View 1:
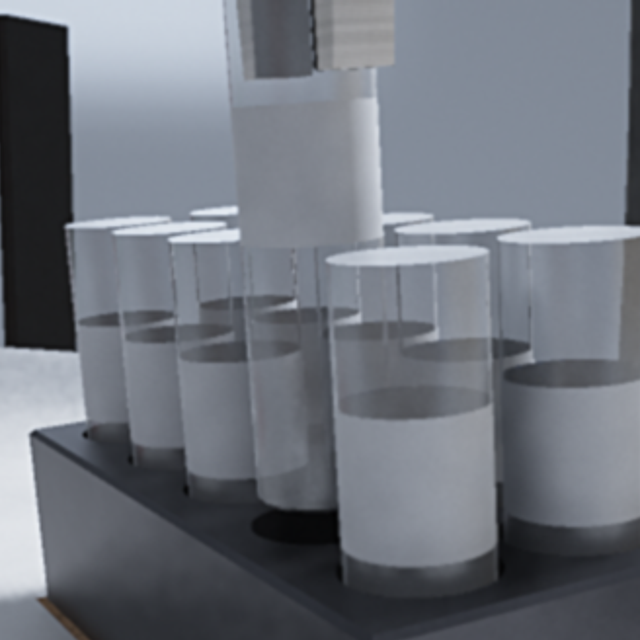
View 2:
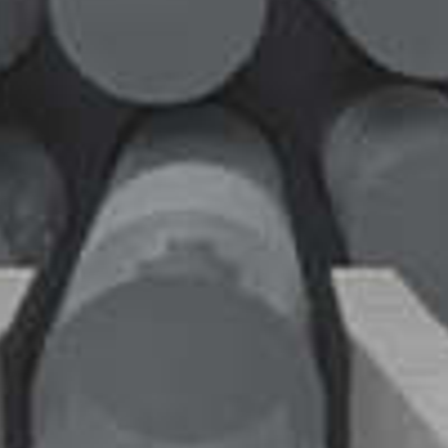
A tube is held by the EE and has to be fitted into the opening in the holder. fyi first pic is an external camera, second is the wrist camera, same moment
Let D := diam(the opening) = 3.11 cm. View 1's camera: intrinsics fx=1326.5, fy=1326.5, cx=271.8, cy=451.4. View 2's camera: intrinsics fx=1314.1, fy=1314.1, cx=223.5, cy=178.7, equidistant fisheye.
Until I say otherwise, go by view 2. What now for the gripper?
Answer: It's lined up and straight, so guide it straight in.
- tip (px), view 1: [326, 494]
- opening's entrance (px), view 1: [324, 521]
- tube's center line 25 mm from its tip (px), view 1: [319, 375]
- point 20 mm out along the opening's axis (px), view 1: [319, 427]
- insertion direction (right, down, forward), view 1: [0.07, 0.97, 0.24]
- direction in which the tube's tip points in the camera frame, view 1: [0.07, 0.97, 0.24]
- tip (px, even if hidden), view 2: [198, 184]
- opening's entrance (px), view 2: [194, 179]
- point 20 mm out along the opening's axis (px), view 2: [191, 205]
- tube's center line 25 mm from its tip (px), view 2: [195, 219]
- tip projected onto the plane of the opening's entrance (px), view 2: [199, 177]
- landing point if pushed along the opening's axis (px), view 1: [327, 522]
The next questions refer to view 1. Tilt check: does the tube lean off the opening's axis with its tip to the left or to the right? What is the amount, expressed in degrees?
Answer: 0 deg
